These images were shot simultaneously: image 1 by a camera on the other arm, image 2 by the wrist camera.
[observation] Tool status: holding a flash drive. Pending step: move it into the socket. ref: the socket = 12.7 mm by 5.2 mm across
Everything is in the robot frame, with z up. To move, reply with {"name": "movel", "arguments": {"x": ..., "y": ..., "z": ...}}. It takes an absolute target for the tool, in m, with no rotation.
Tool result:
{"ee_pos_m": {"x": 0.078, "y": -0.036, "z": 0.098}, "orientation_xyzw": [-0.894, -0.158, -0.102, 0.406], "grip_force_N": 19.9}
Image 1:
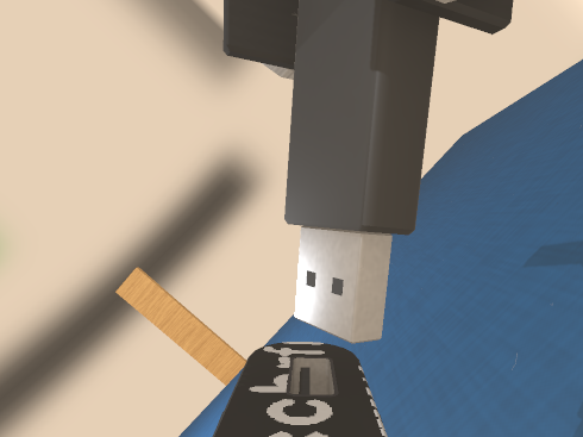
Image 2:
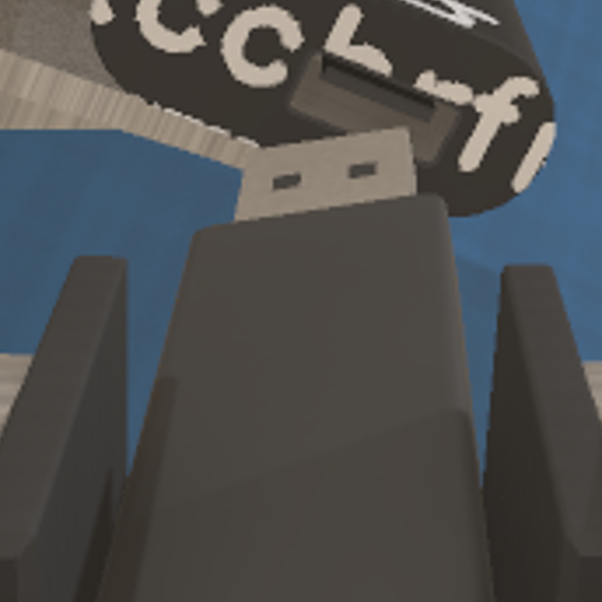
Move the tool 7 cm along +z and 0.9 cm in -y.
{"name": "movel", "arguments": {"x": 0.078, "y": -0.045, "z": 0.168}}
